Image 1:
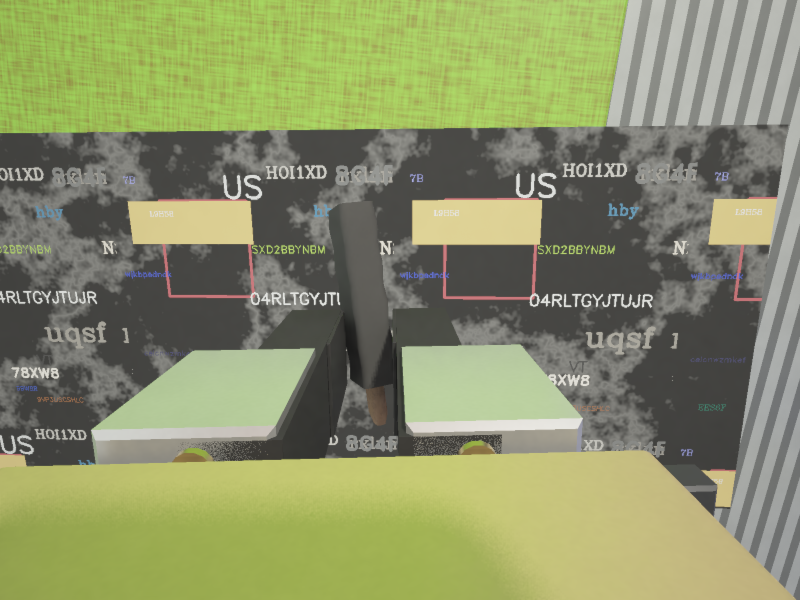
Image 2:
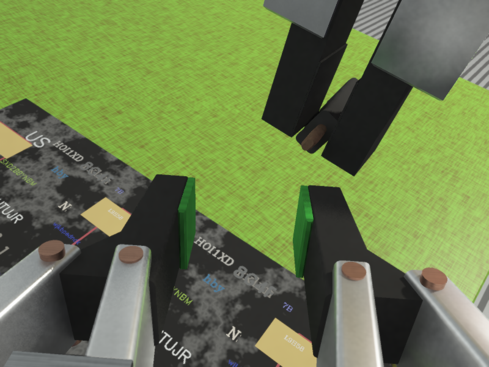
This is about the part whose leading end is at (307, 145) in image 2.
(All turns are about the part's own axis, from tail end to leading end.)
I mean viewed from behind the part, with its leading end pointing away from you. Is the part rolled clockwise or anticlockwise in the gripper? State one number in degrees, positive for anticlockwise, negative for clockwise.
+19
